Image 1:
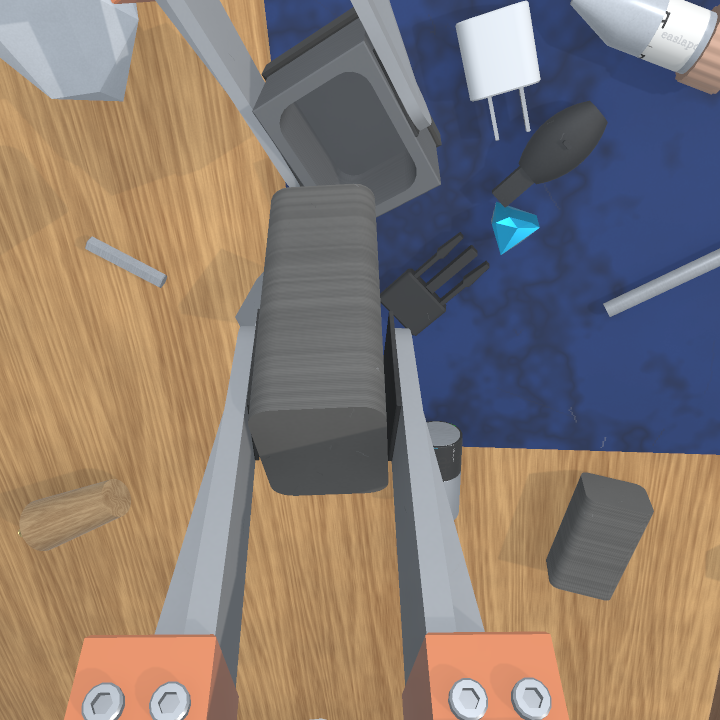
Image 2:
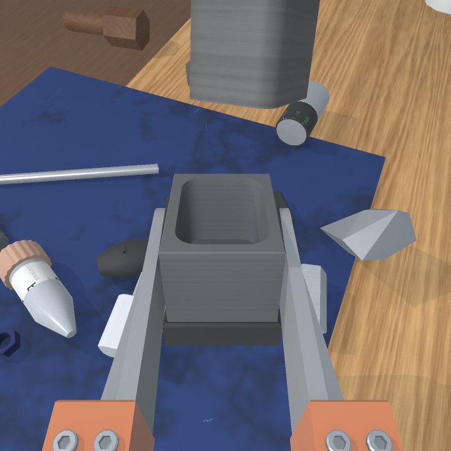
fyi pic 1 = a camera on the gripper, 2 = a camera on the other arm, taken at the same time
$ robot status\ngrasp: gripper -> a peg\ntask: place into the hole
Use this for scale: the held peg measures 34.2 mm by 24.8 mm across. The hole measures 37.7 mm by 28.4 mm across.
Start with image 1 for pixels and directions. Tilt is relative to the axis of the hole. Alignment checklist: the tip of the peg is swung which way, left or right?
left
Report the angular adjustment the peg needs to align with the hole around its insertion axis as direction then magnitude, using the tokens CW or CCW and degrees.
CCW 28
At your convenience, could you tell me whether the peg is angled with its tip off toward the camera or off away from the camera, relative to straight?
Toward
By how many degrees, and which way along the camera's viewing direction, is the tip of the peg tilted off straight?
11° toward the camera
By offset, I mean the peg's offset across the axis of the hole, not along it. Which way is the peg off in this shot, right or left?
It's off to the left.
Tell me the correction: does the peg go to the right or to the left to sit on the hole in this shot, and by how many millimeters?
To the right, 3 millimeters
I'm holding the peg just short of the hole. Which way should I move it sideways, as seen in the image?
Right.
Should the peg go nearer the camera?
Yes
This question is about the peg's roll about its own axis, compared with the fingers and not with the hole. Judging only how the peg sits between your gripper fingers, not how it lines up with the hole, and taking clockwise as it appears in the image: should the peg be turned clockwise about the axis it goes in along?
Yes
